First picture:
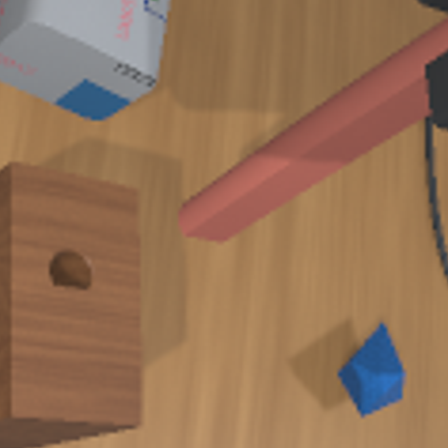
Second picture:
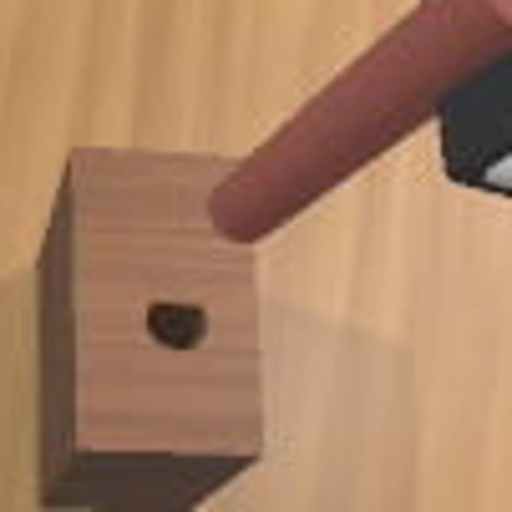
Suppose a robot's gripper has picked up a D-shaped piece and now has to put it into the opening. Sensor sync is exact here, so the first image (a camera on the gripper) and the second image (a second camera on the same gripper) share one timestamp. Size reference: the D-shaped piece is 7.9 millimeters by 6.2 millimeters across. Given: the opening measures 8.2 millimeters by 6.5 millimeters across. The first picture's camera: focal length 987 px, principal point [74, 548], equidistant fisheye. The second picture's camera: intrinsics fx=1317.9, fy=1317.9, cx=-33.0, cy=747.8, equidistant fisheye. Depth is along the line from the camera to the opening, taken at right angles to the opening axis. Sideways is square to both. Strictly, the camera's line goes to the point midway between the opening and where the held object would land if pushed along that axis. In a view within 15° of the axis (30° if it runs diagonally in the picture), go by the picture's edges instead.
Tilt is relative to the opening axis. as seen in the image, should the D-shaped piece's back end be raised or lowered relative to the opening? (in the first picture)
it should be lowered.

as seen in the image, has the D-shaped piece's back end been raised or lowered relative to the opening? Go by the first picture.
it's been raised.
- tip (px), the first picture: [202, 224]
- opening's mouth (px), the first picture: [72, 272]
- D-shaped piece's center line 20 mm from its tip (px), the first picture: [290, 164]
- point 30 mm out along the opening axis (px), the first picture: [179, 222]
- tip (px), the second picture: [242, 210]
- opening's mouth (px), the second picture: [176, 321]
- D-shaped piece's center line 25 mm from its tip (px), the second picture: [328, 140]
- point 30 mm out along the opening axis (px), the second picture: [230, 242]
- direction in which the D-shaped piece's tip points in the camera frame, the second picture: [-0.13, -0.12, 0.98]
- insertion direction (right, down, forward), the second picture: [-0.05, -0.01, 1.00]
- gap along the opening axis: 35.4 mm
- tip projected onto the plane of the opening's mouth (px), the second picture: [177, 307]
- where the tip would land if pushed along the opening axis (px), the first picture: [71, 283]
